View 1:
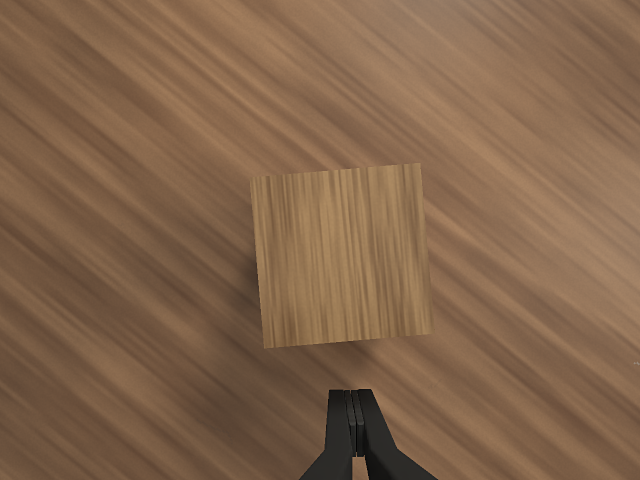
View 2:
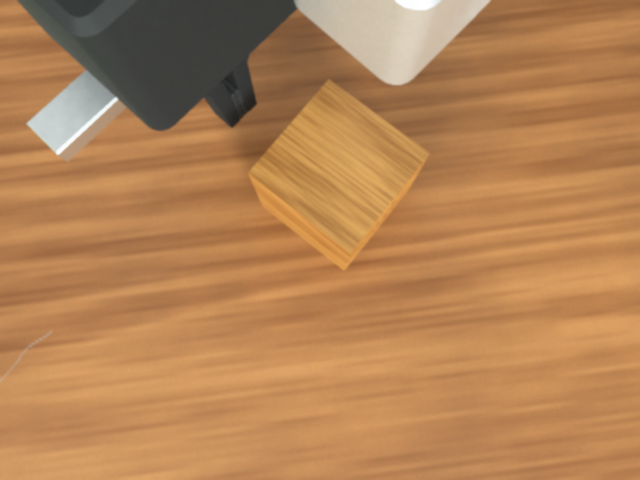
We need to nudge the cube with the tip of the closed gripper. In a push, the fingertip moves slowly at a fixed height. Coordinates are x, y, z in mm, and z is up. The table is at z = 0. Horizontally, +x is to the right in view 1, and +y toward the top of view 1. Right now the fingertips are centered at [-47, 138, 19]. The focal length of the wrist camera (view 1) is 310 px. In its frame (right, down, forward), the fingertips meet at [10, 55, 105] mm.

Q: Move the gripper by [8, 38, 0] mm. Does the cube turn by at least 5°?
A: Yes

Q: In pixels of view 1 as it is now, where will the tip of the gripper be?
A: [375, 292]

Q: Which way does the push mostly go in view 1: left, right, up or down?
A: up

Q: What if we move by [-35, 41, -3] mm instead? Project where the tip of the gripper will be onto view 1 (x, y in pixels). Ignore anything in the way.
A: [248, 280]

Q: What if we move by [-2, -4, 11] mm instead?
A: [346, 436]

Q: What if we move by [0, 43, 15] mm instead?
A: [355, 281]

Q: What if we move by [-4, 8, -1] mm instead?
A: [339, 378]
